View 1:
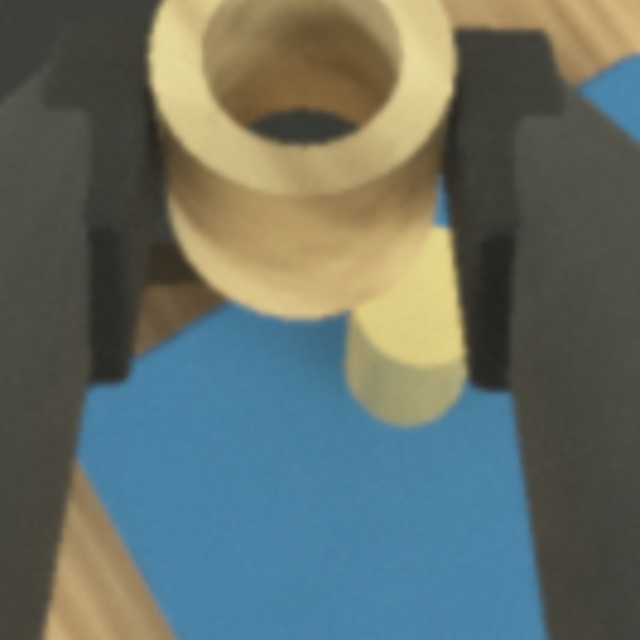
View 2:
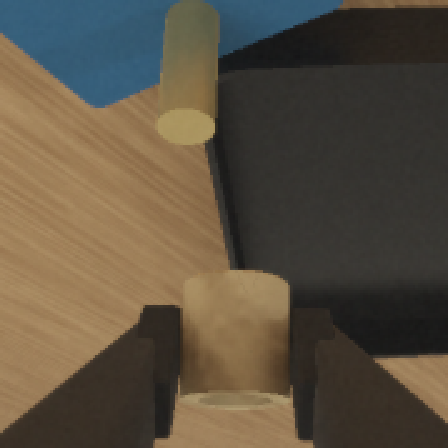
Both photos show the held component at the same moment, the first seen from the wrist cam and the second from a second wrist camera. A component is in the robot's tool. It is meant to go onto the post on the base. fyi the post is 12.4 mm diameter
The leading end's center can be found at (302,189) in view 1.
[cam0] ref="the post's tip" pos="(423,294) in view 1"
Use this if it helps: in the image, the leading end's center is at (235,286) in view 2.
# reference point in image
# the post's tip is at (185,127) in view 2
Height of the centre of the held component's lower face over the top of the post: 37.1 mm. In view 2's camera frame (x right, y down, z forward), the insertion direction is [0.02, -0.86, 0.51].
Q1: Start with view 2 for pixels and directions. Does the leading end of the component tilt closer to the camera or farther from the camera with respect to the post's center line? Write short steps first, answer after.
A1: Leading end at (235,286)
20 mm back along its center line: (234,394)
If it were straight, that would be at (234,390)
The difference has a component of 5.6 px farther from the camera
At about 1.88 px/mm, that's 5.6 / 1.88 = 3.0 mm
Its rear end leans asin(3.0 / 20) = 9° that way, so its leading end points closer to the camera
=> closer
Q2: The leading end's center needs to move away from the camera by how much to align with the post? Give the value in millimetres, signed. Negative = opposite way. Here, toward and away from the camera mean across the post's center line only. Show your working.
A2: View 2: leading end at (235,286), post at (185,127)
View 1: leading end at (302,189), post at (423,294)
Let g be the gap along the axis, d the offset away from view 2's camera, and s the offset to the right in view 2
s ≈ 10.8 mm
In view 2 it looks 28.3 mm out along the axis: 0.79 g + 0.61 d - 0.02 s = 28.3
In view 1 it looks 4.8 mm out along the axis: 0.22 g + 0.95 d - 0.21 s = 4.8
Solving: g = 37.0 mm, d = -1.1 mm
=> 1.1
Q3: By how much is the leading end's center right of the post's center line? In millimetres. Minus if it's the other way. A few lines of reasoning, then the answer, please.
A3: Leading end at (235,286), post at (185,127)
Gap along the axis ≈ 37.1 mm
Pushed straight on, it lands at (237,125)
Its miss has a component of 51.9 px right
Scale that way ≈ 4.82 px/mm
Offset = 51.9 / 4.82 = 10.8 mm
=> 10.8
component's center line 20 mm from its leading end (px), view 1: (302,61)
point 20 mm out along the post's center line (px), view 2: (181,208)
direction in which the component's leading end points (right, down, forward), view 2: [0.01, -0.93, 0.37]
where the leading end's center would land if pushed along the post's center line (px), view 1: (301,300)
